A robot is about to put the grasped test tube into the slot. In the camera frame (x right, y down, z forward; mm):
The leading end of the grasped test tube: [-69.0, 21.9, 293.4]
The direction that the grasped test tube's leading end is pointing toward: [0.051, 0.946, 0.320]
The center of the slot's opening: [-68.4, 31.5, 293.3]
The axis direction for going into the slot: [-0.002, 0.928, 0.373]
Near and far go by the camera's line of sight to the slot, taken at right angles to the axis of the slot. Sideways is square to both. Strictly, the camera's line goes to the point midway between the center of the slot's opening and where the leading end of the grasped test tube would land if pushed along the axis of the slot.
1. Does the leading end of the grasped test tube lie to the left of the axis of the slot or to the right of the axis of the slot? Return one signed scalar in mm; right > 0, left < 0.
+0.3

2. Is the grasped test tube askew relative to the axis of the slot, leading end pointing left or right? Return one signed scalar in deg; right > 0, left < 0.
+2

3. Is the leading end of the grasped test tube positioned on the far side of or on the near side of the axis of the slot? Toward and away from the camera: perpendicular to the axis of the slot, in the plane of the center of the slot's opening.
Far side

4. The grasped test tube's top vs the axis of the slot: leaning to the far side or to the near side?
Far side
